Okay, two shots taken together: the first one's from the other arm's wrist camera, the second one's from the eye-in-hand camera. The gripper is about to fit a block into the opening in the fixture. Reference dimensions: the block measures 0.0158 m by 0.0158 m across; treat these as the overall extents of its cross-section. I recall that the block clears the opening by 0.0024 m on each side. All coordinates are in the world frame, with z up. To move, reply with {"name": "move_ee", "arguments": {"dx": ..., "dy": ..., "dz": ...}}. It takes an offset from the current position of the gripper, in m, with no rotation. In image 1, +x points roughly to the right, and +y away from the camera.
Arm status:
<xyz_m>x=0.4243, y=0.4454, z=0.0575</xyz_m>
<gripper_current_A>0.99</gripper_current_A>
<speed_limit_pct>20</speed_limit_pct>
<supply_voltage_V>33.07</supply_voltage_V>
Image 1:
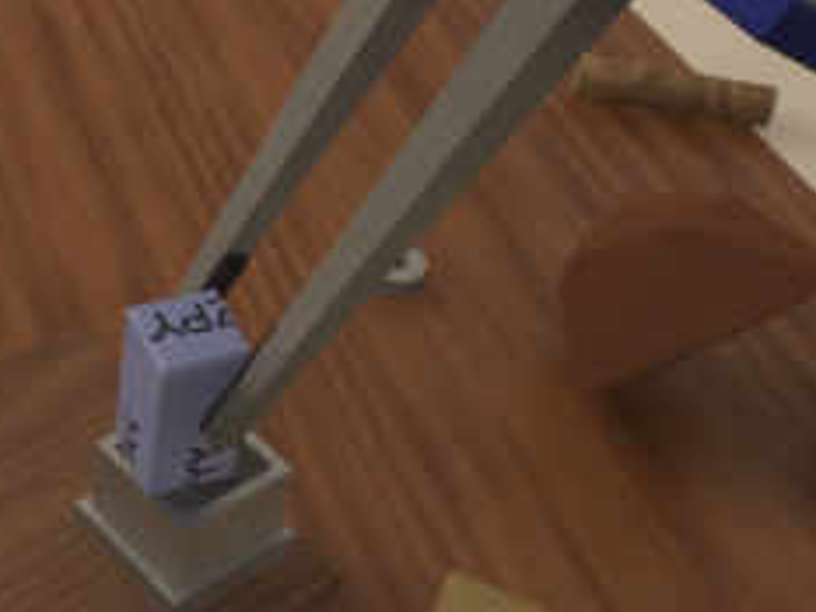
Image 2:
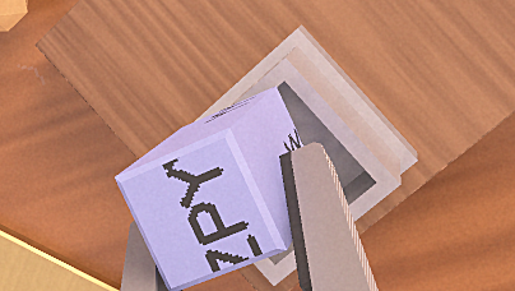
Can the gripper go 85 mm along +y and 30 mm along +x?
{"name": "move_ee", "arguments": {"dx": 0.0300, "dy": 0.0850, "dz": 0.0000}}
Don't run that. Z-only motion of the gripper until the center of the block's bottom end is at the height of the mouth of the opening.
{"name": "move_ee", "arguments": {"dx": 0.0000, "dy": 0.0000, "dz": -0.0037}}
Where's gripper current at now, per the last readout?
0.99 A
